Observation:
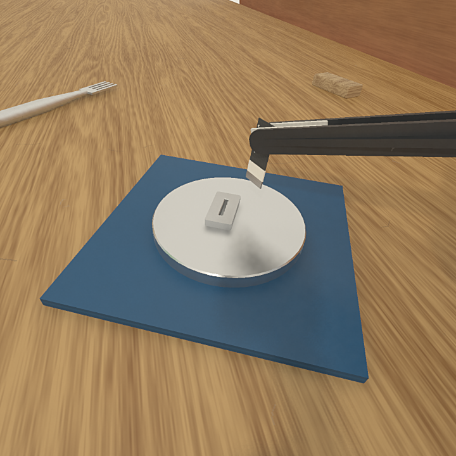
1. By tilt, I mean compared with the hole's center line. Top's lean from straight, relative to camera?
6.4° away from the camera.
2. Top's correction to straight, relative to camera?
6.4° toward the camera.
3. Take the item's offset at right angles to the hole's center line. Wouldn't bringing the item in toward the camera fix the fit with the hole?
Yes
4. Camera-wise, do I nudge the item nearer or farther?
nearer
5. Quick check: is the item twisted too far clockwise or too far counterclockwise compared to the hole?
counterclockwise
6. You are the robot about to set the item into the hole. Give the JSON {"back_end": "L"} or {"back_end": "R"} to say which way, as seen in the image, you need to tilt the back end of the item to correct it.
{"back_end": "L"}
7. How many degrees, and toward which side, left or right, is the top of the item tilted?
4.8 degrees, right
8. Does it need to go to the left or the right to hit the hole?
left
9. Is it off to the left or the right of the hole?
right
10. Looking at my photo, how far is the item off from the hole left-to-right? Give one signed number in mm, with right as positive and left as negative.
+14.4 mm
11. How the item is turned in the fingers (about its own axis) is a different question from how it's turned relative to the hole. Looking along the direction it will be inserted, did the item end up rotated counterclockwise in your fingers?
No
